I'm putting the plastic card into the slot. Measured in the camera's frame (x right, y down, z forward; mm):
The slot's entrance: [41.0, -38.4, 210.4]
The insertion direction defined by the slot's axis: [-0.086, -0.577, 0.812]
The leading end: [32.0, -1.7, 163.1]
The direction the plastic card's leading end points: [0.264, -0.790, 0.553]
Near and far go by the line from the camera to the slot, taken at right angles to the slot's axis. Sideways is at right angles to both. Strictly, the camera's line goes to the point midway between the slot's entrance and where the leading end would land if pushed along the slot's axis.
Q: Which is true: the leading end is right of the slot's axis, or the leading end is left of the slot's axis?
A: Left
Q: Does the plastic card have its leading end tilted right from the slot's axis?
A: Yes
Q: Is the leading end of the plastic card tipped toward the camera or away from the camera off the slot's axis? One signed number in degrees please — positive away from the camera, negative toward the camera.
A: -8
